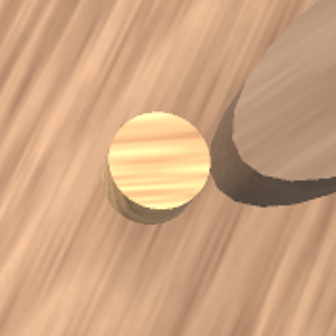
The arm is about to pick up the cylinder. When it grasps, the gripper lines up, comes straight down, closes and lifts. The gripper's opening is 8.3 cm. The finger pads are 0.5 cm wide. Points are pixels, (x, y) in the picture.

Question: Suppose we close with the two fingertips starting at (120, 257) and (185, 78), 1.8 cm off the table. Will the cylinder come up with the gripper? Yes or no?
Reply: Yes
